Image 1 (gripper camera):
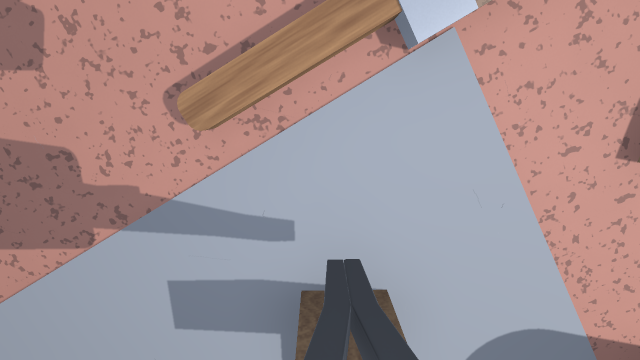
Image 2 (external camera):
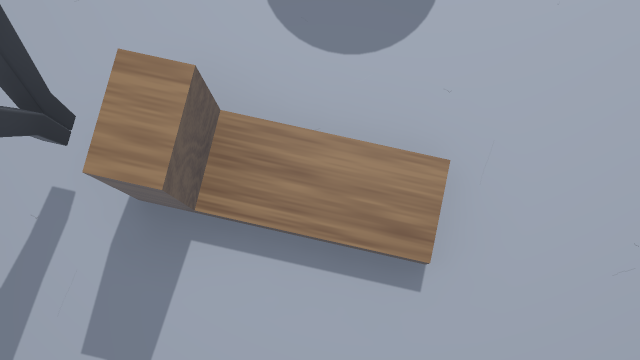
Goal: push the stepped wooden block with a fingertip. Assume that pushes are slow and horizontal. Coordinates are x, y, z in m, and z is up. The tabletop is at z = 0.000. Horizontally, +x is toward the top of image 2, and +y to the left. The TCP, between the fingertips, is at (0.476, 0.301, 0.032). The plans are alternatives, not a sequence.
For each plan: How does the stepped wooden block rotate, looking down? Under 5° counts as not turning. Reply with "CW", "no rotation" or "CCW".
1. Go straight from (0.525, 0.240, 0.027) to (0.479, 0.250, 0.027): CCW
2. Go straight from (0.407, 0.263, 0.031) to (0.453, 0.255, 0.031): CW
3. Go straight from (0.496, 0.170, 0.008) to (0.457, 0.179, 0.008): CW
